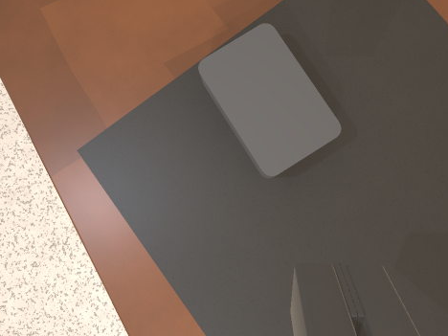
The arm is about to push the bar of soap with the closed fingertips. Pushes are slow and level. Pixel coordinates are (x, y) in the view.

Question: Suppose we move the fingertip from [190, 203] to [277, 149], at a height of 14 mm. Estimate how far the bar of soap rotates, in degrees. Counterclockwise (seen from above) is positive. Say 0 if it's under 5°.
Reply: 28
